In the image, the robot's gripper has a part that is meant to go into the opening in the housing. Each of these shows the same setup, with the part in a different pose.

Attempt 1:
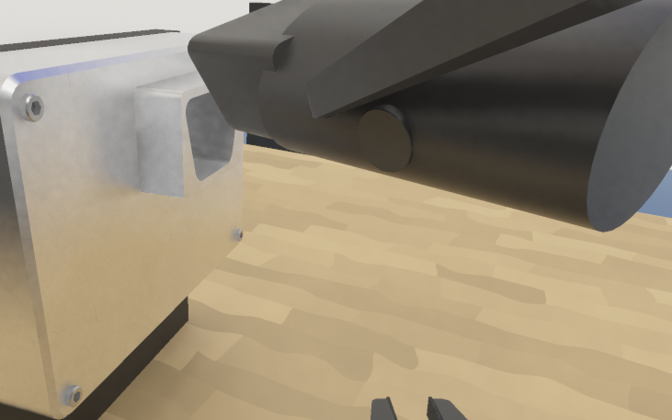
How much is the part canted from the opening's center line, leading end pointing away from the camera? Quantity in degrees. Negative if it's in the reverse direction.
29
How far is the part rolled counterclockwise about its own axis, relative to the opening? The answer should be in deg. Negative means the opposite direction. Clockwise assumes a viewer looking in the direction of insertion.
15
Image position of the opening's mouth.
(215, 132)

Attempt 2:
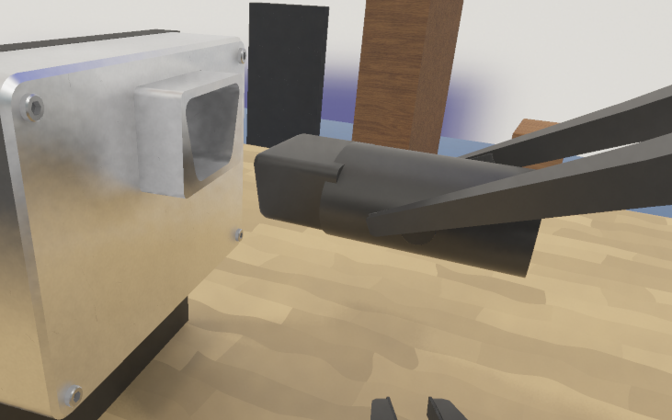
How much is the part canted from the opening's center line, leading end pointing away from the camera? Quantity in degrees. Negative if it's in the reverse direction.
7
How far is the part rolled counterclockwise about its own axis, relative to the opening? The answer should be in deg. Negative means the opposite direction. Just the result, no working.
0
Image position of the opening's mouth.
(215, 132)

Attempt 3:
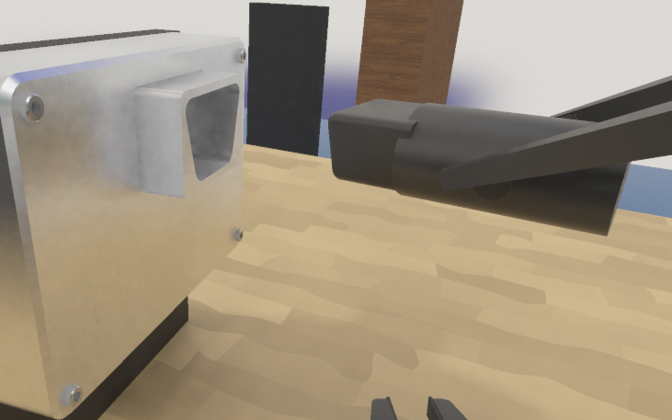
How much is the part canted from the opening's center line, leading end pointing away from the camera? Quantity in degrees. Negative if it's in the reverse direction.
15
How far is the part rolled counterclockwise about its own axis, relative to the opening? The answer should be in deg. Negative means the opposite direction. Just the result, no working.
1
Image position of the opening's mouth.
(215, 132)

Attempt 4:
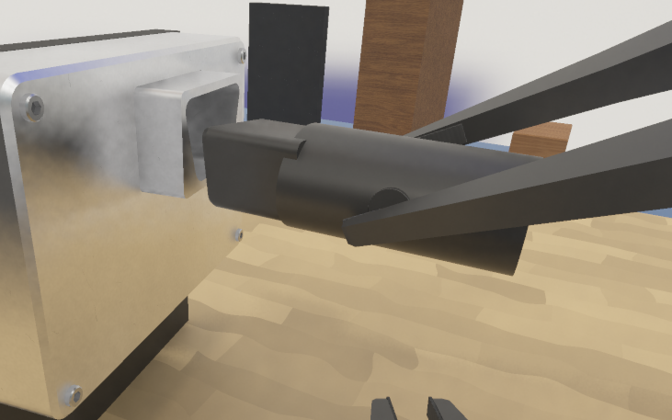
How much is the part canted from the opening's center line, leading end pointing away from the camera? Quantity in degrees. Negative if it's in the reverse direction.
6
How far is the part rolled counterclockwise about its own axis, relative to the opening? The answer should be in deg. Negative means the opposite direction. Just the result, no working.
-6
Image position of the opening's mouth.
(215, 132)

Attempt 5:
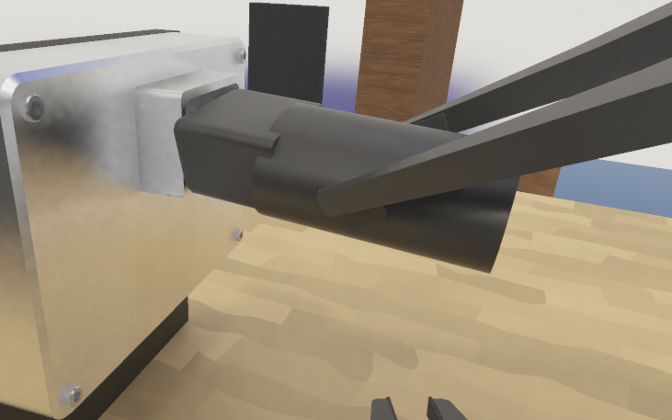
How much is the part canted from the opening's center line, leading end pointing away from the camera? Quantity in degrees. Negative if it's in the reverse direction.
3
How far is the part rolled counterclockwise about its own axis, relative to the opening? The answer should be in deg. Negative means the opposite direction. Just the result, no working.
6
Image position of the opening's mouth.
(215, 132)

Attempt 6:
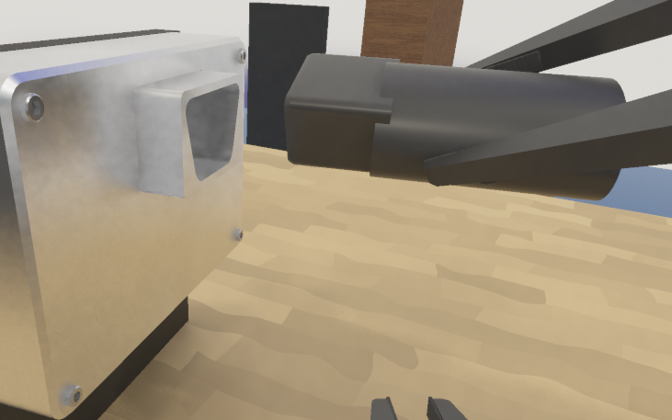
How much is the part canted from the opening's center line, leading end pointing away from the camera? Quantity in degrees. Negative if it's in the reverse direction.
-6
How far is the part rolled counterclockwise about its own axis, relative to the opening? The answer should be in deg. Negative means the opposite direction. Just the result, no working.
14
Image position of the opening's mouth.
(215, 132)

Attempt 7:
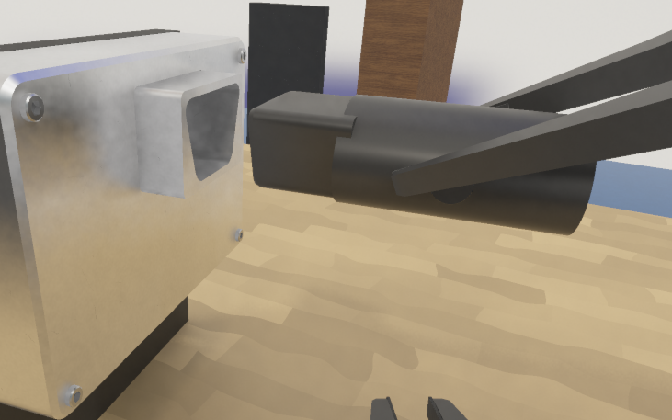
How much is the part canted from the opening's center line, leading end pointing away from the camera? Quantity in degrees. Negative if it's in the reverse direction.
0
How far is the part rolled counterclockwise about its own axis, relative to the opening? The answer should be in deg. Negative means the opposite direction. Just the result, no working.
0
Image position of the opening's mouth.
(215, 132)

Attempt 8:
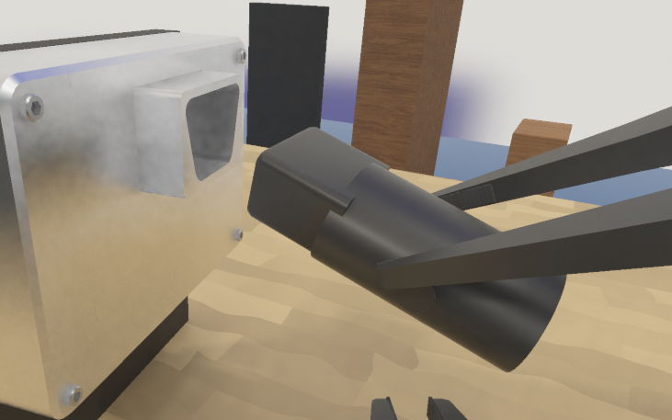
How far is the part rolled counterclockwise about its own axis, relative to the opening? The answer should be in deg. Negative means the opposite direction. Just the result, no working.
3
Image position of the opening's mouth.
(215, 132)
